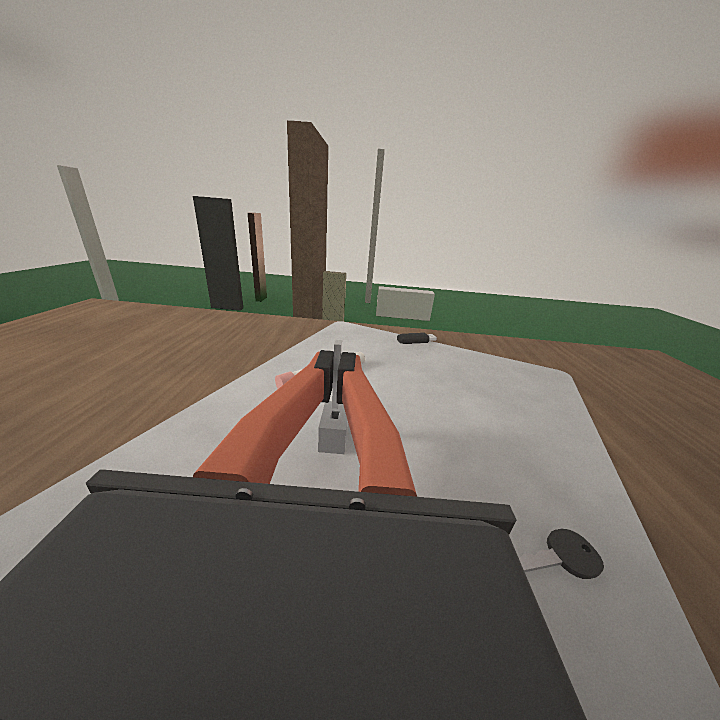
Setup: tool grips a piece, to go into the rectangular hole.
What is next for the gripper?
It's lined up and straight, so push it straight in.

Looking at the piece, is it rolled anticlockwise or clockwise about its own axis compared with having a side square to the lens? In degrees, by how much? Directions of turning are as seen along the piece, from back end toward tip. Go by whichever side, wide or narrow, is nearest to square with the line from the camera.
Hard to tell from this view: somewhere between 34° clockwise and 2° anticlockwise. I'd look again from closer, or from another side.

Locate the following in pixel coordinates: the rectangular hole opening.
[335, 414]

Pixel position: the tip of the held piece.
[335, 405]

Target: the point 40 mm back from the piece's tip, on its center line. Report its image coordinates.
[337, 351]

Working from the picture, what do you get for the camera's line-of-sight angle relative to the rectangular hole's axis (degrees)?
52°

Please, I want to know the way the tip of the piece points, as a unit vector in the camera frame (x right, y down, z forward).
[-0.08, 0.89, 0.45]

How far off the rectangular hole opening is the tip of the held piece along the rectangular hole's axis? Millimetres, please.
7.7 mm

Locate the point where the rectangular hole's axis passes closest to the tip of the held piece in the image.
[335, 405]

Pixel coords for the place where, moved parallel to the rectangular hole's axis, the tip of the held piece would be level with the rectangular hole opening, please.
[335, 414]

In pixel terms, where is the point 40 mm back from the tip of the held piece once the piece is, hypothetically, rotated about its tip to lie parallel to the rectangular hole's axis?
[337, 351]
